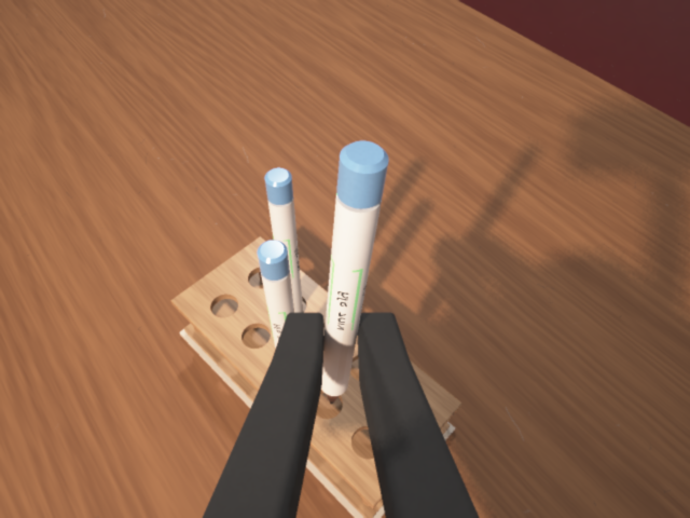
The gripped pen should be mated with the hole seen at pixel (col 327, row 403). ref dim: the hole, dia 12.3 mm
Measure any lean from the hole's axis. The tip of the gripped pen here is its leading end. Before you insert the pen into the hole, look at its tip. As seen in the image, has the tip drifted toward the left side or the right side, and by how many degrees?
The left side, 3.2 degrees

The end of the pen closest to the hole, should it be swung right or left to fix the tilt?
It should be swung right.

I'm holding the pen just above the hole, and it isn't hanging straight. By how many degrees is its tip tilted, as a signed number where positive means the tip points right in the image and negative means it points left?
-3.2°

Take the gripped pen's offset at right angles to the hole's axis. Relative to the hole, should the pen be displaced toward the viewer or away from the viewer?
Away from the viewer

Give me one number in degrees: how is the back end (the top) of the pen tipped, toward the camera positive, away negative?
-2.6°

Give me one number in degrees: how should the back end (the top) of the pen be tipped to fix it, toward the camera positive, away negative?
+2.6°

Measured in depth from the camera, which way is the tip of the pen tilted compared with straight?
Toward the camera

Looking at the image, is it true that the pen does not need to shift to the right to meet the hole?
Yes

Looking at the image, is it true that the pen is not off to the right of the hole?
No

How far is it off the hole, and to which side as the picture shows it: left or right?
2 mm to the right
